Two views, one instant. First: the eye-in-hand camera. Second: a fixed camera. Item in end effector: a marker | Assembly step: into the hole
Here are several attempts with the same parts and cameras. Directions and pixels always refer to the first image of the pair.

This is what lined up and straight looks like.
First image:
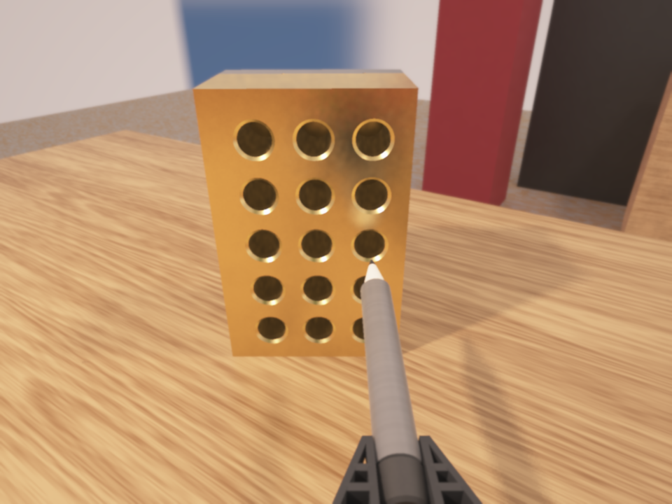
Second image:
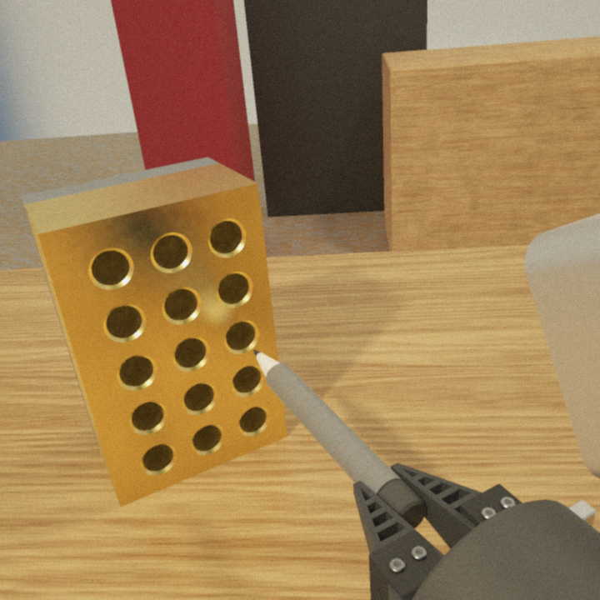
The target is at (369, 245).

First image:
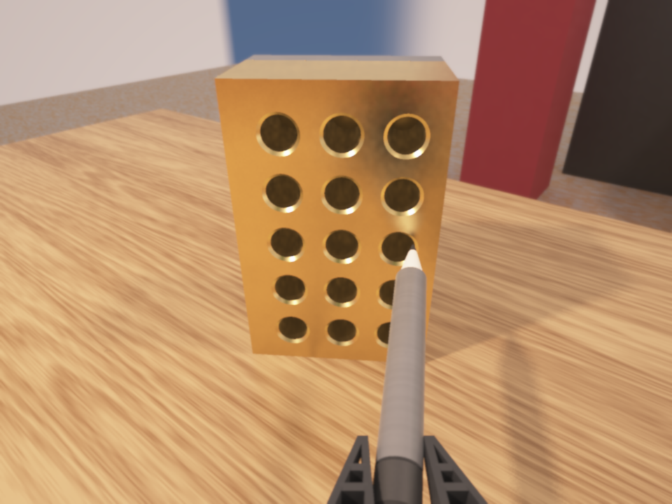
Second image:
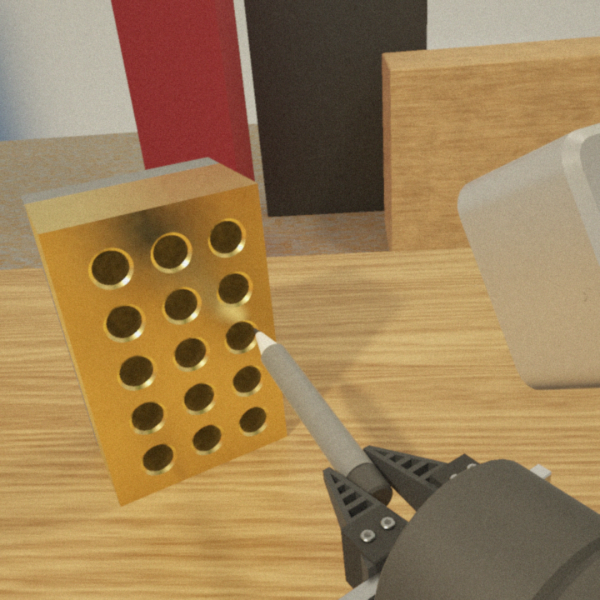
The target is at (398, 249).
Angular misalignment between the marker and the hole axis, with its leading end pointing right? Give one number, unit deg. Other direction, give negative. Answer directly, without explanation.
5

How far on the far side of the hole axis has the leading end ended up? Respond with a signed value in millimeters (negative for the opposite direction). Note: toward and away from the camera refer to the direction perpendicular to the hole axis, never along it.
-2.8

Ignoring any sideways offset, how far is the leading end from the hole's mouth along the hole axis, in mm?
2.4 mm

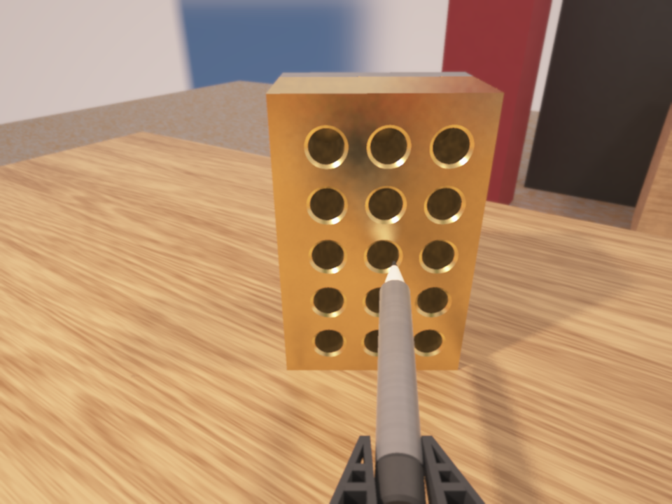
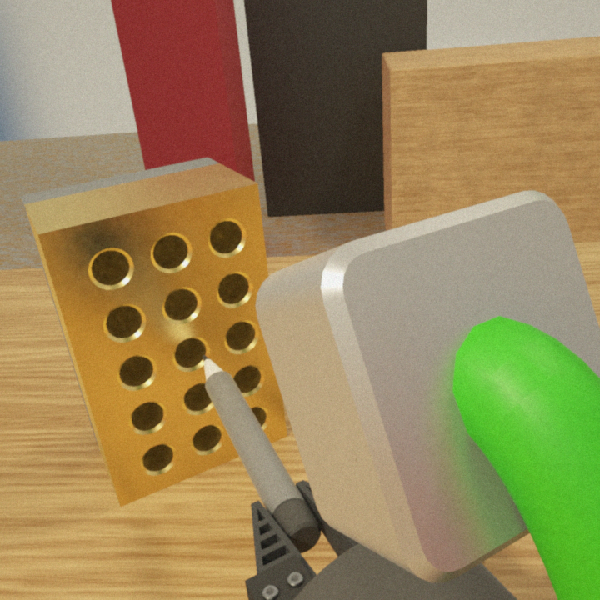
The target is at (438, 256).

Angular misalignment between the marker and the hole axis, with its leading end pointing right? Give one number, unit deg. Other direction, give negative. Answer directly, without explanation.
5

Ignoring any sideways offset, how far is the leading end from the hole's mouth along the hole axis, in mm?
4.8 mm

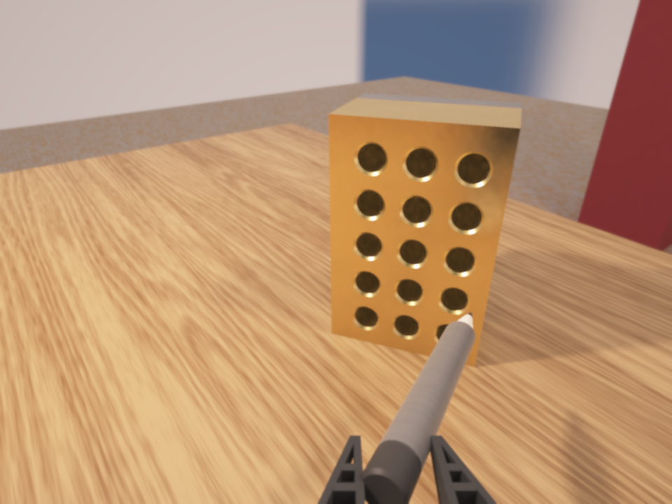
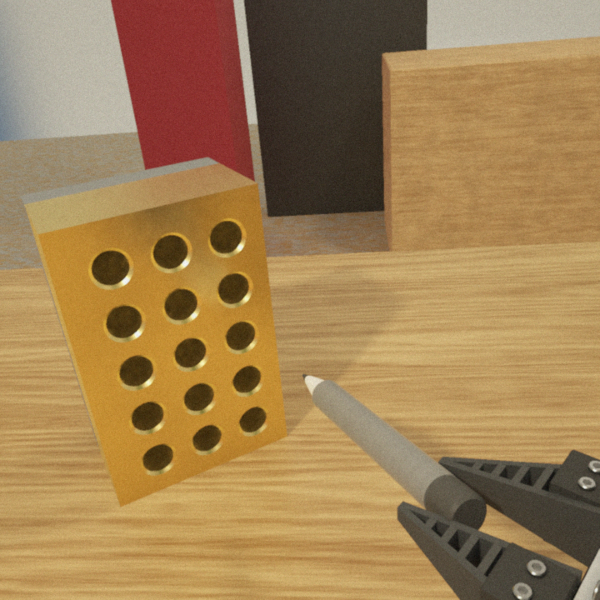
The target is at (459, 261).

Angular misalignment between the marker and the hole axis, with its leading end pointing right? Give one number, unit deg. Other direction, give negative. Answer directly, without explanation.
6

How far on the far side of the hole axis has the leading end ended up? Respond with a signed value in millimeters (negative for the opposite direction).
1.3

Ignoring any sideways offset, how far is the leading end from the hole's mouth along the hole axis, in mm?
47.5 mm

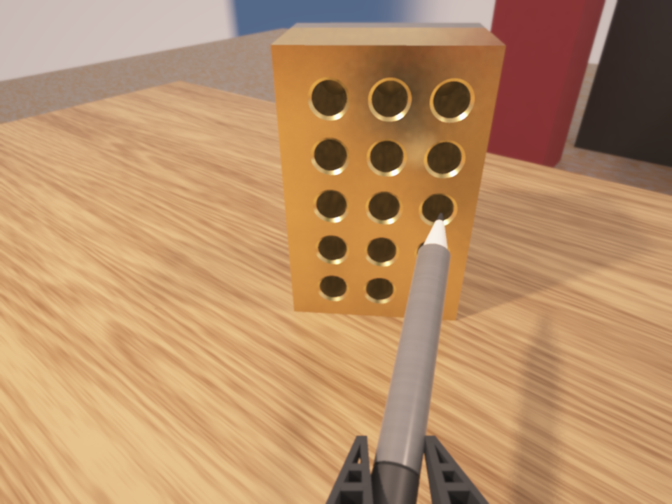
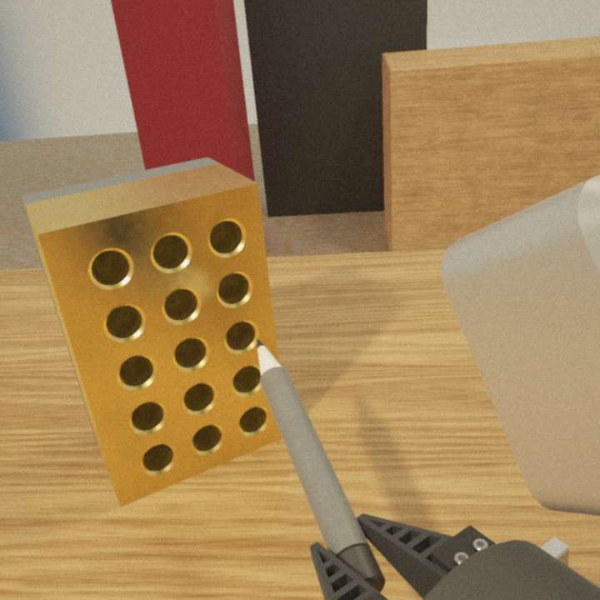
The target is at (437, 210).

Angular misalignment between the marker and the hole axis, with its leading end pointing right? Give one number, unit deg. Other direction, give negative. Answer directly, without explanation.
12

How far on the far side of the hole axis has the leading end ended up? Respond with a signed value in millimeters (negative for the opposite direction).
-14.3

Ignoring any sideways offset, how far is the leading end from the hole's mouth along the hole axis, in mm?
29.5 mm
